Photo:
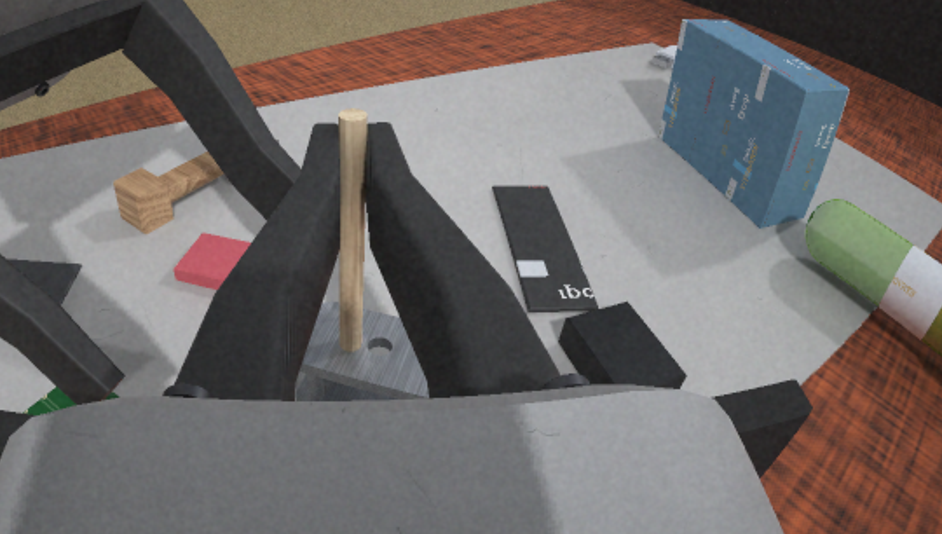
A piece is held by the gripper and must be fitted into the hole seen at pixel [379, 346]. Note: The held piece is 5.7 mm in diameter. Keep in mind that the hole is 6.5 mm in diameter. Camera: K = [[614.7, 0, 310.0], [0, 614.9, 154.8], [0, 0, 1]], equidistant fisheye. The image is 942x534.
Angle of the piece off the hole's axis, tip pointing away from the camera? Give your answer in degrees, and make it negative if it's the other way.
0
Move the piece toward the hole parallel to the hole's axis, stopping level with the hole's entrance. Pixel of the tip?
[350, 344]
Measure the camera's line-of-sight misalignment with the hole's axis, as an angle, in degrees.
43
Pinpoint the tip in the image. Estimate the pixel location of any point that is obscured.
[350, 343]
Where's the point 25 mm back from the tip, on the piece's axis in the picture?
[351, 270]
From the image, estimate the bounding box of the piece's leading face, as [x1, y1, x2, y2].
[339, 336, 361, 351]
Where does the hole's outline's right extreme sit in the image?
[392, 346]
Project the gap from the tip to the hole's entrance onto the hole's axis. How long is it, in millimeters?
0 mm
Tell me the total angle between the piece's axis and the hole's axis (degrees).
0
